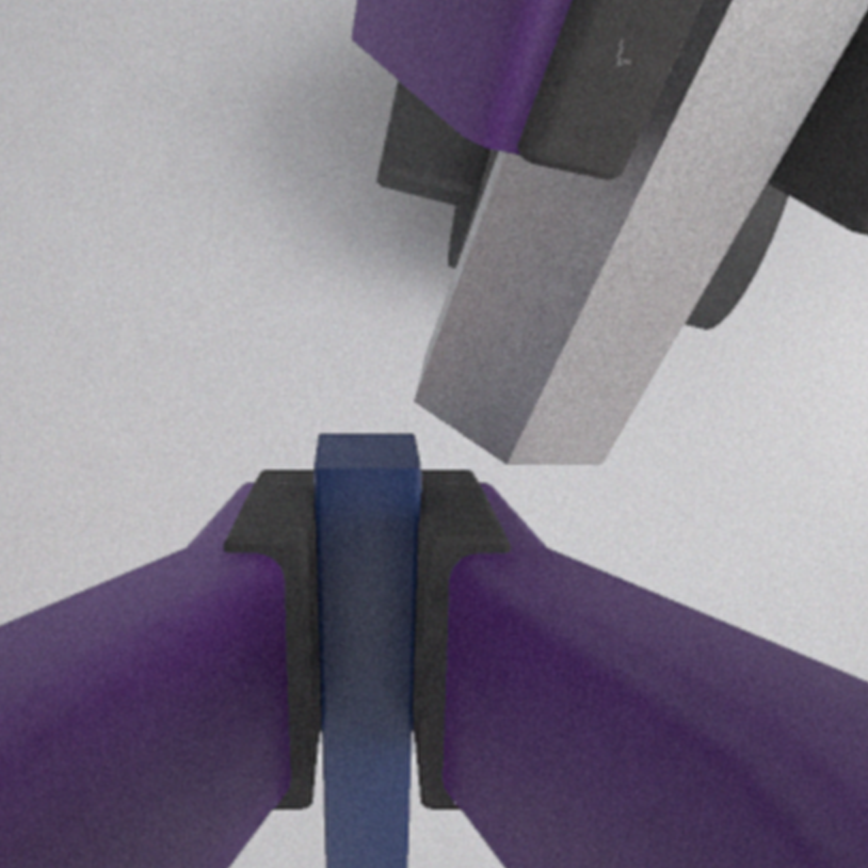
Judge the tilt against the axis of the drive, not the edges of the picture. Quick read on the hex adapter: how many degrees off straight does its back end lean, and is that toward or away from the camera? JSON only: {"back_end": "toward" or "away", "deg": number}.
{"back_end": "toward", "deg": 13}

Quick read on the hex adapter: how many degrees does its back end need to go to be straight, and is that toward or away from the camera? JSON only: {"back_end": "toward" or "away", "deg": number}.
{"back_end": "away", "deg": 13}

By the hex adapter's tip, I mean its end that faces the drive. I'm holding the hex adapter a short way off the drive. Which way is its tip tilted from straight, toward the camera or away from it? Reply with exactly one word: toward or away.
away

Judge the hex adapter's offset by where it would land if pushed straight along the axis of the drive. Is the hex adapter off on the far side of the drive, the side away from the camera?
Yes

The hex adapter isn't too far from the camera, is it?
Yes, it is.

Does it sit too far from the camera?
Yes.

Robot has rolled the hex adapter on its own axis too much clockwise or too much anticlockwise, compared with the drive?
clockwise

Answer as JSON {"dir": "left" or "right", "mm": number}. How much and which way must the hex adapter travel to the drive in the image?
{"dir": "left", "mm": 13}

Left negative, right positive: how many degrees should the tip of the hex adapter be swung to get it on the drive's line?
17°

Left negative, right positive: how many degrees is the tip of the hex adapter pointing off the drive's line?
-17°

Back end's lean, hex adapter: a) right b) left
a
